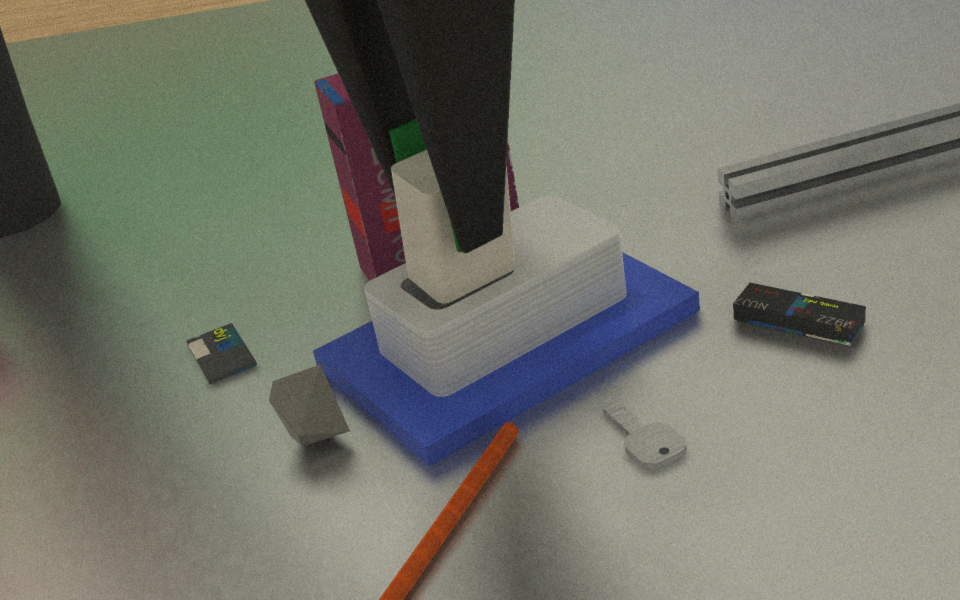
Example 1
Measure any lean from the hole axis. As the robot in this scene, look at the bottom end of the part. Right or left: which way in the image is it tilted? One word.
left

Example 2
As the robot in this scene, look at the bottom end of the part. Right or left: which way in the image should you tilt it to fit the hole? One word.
right

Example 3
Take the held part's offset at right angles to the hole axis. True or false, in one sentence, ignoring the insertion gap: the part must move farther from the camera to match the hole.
False, it must not move farther from the camera.

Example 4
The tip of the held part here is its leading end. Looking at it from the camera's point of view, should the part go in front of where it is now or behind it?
front

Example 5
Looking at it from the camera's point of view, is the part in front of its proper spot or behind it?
behind

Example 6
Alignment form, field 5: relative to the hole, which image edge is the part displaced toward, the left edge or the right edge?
Right edge

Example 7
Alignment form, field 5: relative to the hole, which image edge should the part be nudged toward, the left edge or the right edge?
Left edge

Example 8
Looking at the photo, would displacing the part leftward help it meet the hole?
Yes

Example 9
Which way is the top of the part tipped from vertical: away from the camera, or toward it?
toward

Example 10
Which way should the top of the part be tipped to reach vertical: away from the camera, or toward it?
away

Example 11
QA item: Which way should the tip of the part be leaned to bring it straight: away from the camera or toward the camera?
The tip should be leaned 5° toward the camera.
